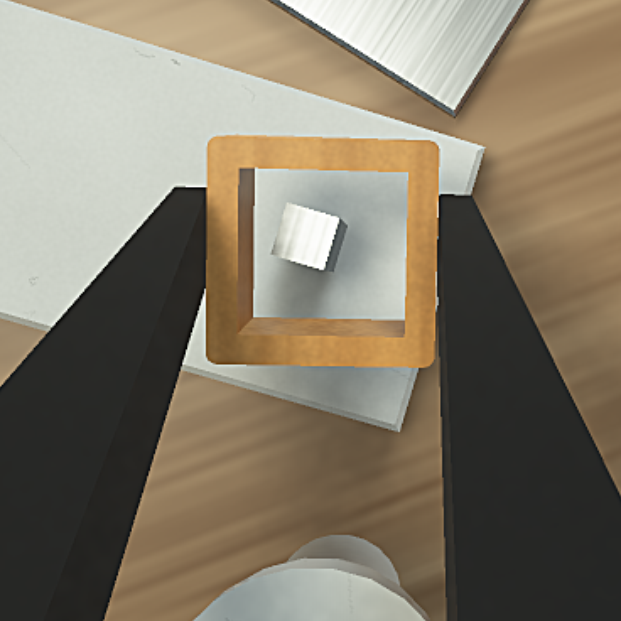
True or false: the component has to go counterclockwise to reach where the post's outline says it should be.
False.
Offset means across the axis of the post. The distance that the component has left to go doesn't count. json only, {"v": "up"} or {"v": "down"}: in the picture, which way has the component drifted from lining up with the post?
{"v": "down"}
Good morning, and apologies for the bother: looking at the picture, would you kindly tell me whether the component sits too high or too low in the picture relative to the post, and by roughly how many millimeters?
Too low, by 0.9 mm
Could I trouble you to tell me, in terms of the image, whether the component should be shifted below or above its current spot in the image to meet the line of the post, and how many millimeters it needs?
Above, 0.9 mm
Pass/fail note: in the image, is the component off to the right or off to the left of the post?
Off to the right
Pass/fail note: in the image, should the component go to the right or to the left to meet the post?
To the left
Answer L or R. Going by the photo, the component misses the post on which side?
R
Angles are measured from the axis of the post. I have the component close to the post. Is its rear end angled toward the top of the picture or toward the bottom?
Bottom
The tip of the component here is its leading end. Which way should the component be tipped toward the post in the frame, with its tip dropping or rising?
dropping
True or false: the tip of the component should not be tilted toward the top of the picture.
True
